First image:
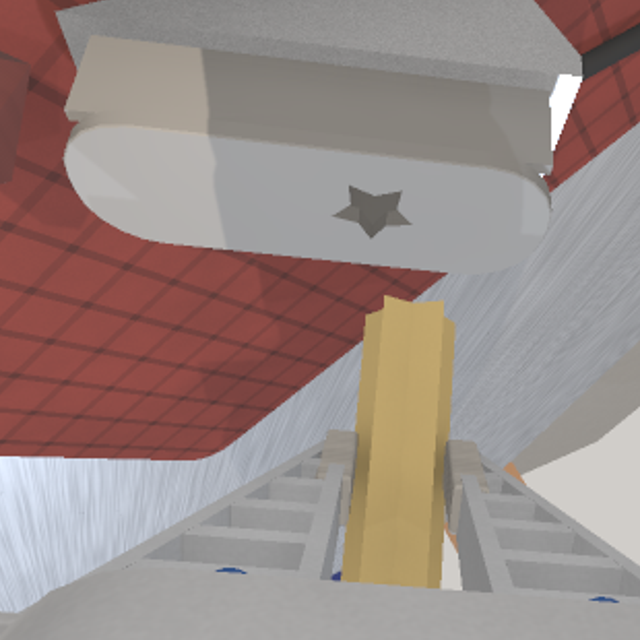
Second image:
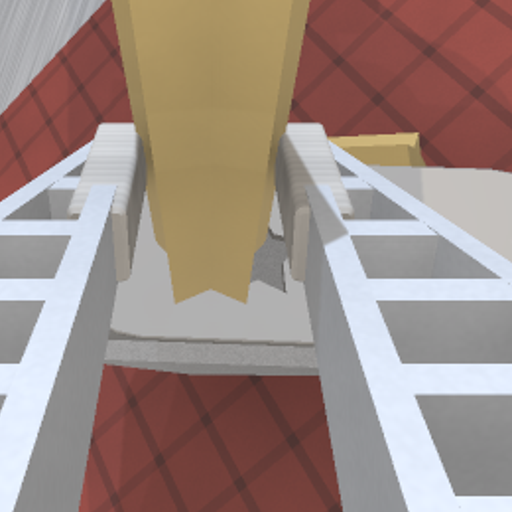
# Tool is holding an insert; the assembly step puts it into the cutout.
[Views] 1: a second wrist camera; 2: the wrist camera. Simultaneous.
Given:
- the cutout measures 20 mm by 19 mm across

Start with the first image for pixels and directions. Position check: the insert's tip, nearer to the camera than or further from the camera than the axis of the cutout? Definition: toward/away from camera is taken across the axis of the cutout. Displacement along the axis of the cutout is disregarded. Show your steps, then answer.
The first image: tip at (411, 313), cutout at (373, 212)
The second image: tip at (210, 257), cutout at (258, 253)
Let g be the gap along the axis, d the offset away from the first image's camera, and s the offset to the right in the first image
s ≈ 10.3 mm
In the first image it looks 19.7 mm out along the axis: 0.77 g + 0.63 d - 0.02 s = 19.7
In the second image it looks -2.8 mm out along the axis: 0.23 g + 0.94 d - 0.27 s = -2.8
Solving: g = 32.3 mm, d = -7.9 mm
Answer: nearer
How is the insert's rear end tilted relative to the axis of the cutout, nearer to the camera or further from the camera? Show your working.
If it were straight, the insert would be seen about 58° from end-on
It's seen about 67° from end-on
Its rear end leans 67 - 58 = 9° further from the camera, so its tip points nearer to the camera
Answer: further
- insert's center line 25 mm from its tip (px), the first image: (403, 429)
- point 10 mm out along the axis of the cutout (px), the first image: (370, 246)
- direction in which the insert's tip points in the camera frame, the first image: [0.07, -0.96, 0.28]
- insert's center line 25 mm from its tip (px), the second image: (210, 191)
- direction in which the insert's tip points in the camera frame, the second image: [0.00, 0.50, 0.87]
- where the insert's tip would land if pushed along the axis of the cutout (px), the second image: (211, 290)
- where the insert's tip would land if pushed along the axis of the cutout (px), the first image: (419, 193)
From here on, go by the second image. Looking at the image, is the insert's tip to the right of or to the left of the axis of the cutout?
left
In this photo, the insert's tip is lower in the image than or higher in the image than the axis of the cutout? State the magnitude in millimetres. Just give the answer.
lower, 8.0 mm
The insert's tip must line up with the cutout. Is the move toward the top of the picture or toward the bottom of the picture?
up
